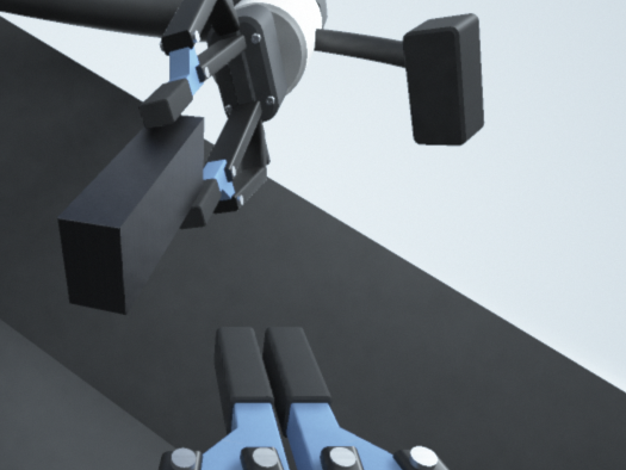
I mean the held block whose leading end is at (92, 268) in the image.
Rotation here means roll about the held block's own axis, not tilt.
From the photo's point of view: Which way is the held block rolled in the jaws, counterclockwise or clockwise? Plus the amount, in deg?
Clockwise, 17 deg
